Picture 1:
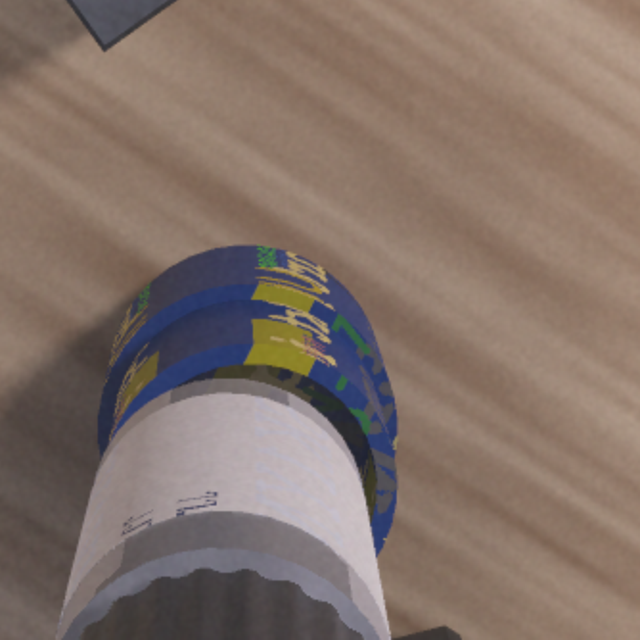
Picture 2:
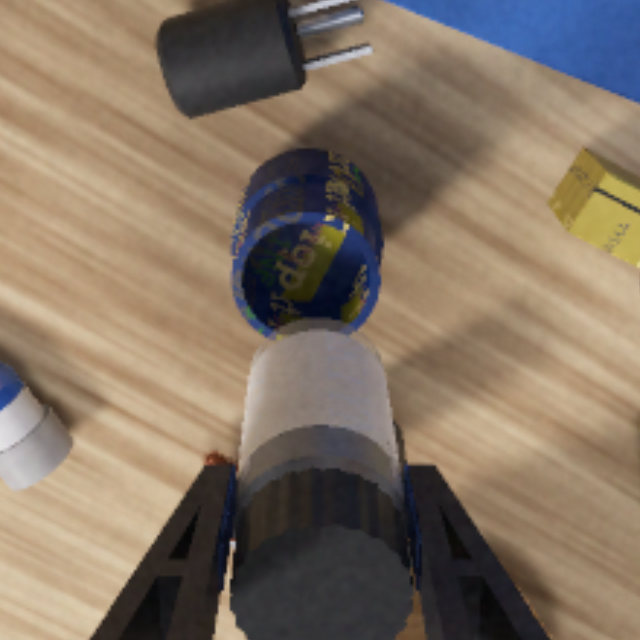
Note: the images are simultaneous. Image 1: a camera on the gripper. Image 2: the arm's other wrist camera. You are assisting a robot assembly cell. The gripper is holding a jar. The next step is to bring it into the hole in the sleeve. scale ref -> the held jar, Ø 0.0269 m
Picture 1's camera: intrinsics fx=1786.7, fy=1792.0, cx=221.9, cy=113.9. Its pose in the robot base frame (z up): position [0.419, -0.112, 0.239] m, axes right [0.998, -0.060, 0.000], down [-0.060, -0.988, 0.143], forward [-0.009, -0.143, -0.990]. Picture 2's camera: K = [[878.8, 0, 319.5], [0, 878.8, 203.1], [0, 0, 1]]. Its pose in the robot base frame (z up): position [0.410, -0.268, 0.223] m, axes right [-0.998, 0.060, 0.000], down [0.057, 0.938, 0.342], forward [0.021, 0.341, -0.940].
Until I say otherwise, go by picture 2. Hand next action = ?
Shift the jar 2.8 mm to the left and 7.8 mm toward the viewer. Then slide it straight in.
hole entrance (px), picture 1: [250, 487]
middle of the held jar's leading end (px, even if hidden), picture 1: [228, 503]
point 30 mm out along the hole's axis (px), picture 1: [254, 594]
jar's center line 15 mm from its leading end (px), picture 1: [226, 562]
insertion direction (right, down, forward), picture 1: [0.00, -0.14, 0.99]
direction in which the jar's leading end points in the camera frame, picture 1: [0.01, -0.14, 0.99]
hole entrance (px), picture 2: [305, 281]
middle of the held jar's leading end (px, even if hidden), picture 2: [317, 373]
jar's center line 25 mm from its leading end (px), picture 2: [318, 448]
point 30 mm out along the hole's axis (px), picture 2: [303, 347]
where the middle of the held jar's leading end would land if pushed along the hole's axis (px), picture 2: [317, 313]
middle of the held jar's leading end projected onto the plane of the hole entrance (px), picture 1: [227, 420]
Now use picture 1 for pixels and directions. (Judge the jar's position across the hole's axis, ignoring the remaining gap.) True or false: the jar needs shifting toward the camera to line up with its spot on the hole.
False
